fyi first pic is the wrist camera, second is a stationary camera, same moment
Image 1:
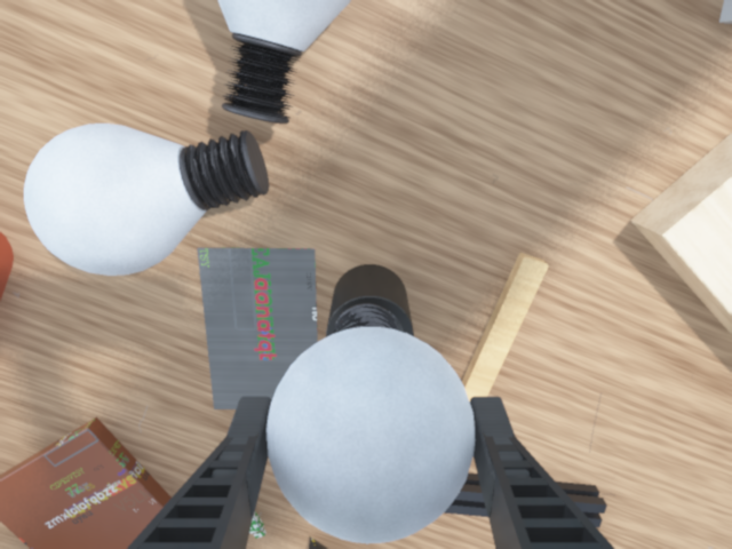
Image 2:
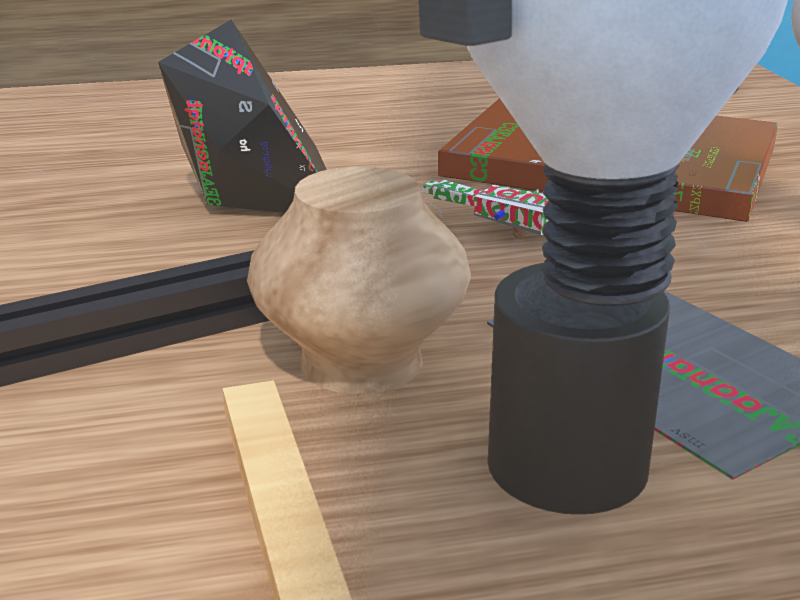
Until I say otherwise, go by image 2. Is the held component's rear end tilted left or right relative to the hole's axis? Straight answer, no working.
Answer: left
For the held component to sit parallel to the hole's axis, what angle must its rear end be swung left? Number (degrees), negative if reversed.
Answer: -3
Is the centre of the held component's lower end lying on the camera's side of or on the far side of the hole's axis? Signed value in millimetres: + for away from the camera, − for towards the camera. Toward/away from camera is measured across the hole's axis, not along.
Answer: -2.4
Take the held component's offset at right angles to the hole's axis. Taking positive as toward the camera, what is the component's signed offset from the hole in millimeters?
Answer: +2.4 mm
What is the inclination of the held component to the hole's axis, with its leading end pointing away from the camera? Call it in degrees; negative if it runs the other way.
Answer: -1
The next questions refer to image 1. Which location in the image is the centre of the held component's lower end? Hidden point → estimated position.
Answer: [365, 332]
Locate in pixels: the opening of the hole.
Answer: [369, 337]
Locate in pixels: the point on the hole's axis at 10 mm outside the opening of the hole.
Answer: [369, 348]
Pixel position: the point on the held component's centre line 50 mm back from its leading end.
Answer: [369, 408]
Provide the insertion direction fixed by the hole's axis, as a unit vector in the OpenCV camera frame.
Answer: [0.00, -0.34, 0.94]
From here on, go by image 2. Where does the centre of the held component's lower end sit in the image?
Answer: [606, 279]
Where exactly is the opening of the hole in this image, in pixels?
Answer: [581, 296]
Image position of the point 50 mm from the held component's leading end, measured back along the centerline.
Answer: [615, 27]
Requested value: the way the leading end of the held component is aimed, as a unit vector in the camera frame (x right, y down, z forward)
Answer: [0.06, 0.89, 0.44]
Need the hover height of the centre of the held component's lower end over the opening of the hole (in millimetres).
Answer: 5.7 mm
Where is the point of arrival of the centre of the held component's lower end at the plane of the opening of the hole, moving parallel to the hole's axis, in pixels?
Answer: [604, 304]
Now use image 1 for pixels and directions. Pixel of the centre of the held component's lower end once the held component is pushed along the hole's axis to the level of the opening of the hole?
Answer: [366, 326]
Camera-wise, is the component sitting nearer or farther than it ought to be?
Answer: nearer
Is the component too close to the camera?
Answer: Yes.
